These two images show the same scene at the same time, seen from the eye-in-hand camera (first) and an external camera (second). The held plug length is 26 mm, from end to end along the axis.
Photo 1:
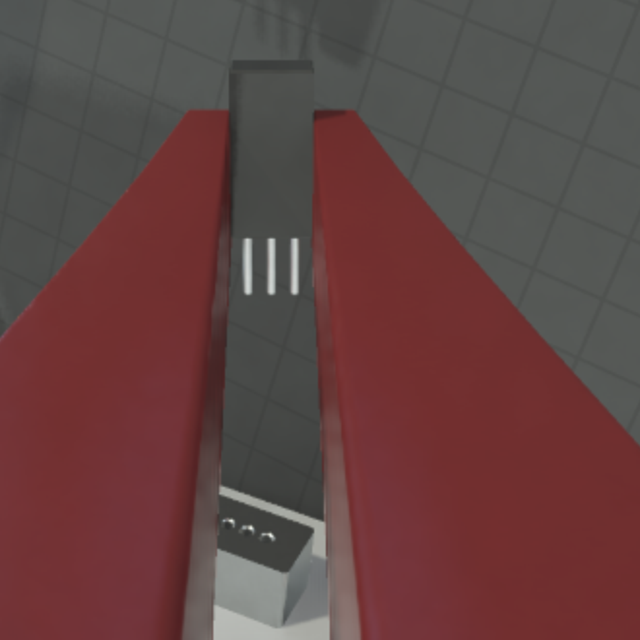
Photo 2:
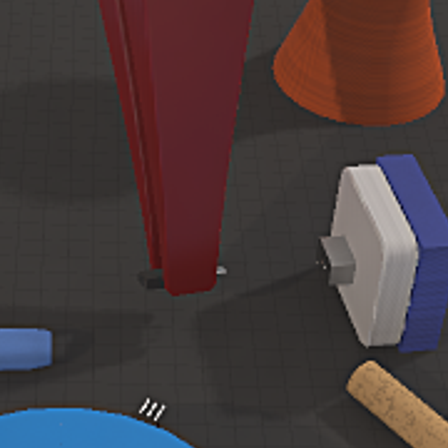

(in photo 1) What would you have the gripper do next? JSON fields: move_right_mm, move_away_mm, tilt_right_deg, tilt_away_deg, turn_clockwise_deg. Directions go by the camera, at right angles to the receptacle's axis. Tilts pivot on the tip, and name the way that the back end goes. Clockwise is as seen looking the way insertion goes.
{"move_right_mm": 0.1, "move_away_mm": 0.1, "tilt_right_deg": 5, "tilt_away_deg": -1, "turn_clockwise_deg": 23}
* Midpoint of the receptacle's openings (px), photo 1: (247, 531)
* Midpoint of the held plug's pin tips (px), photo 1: (271, 291)
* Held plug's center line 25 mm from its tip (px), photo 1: (271, 76)
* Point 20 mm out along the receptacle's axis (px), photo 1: (261, 390)
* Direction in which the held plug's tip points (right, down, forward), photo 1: [0.00, 0.93, 0.38]
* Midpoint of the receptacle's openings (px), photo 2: (323, 261)
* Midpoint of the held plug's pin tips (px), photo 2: (223, 269)
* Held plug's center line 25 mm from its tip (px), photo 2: (146, 280)
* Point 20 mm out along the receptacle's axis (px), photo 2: (263, 266)
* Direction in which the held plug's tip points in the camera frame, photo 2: [0.93, -0.12, 0.34]
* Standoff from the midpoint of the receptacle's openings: 33.0 mm
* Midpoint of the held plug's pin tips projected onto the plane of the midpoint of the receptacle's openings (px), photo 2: (323, 261)
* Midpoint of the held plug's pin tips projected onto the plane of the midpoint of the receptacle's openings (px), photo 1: (246, 531)
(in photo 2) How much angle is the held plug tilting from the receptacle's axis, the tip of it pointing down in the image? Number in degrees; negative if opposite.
-3
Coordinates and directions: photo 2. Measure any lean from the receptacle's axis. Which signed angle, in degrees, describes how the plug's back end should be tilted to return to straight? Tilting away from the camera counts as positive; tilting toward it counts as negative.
+4°
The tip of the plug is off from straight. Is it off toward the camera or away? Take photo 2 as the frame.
away
